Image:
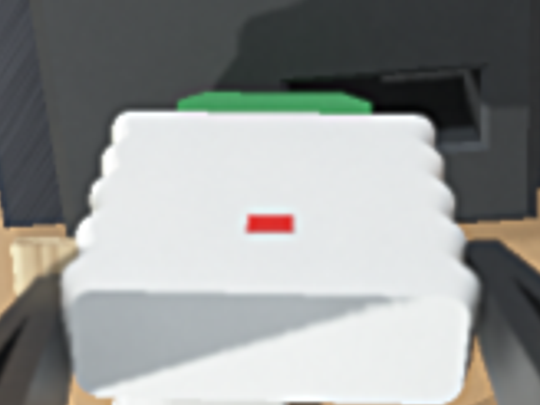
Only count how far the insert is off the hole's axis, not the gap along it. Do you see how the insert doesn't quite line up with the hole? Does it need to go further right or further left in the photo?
It needs to go further right.
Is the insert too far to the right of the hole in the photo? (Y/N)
N
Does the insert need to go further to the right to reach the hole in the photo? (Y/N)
Y
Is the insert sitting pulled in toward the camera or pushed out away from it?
Pulled in toward the camera, 2.8 mm.
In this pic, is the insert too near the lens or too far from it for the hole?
Too near
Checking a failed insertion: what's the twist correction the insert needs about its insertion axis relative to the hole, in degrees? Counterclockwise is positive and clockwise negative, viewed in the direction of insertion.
5°
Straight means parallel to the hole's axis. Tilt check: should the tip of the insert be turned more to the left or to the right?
left
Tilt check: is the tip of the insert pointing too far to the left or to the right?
right
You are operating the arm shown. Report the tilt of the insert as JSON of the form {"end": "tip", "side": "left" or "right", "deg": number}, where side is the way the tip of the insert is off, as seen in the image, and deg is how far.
{"end": "tip", "side": "right", "deg": 2}
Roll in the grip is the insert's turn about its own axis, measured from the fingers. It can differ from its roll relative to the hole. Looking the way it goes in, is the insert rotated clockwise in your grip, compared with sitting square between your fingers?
Yes
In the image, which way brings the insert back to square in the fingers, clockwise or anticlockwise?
anticlockwise
